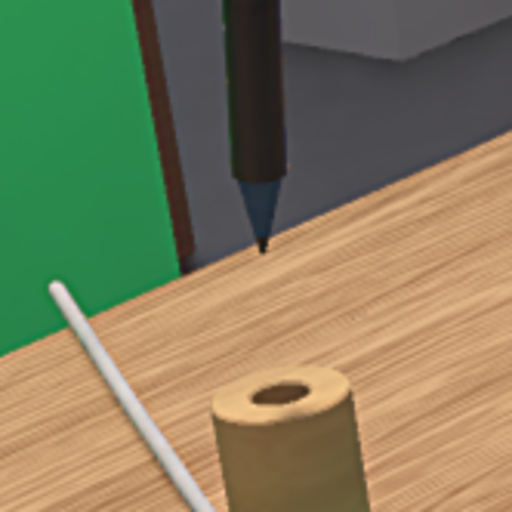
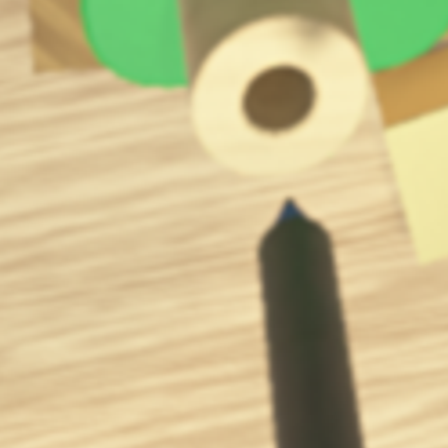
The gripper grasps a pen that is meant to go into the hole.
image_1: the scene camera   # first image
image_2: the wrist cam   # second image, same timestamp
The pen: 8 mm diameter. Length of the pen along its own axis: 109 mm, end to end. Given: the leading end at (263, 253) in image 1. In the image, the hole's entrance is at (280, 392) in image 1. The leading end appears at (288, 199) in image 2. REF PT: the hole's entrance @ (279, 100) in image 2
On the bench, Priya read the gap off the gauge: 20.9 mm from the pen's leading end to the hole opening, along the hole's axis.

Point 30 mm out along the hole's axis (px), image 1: (246, 194)
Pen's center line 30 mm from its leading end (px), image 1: (253, 49)
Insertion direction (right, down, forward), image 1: [0.15, 0.86, 0.49]
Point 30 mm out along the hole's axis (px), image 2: (306, 246)
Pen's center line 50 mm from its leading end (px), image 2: (319, 443)
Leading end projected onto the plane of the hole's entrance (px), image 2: (271, 101)
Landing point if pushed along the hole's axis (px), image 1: (285, 390)
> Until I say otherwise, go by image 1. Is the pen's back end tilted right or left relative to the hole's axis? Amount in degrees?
Right, 6 degrees
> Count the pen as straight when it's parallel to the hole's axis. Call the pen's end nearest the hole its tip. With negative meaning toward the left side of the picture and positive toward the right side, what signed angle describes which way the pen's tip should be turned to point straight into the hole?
+6°
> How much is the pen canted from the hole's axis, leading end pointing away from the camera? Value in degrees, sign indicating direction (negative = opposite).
5
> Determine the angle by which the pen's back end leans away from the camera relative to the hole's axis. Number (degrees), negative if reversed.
-5
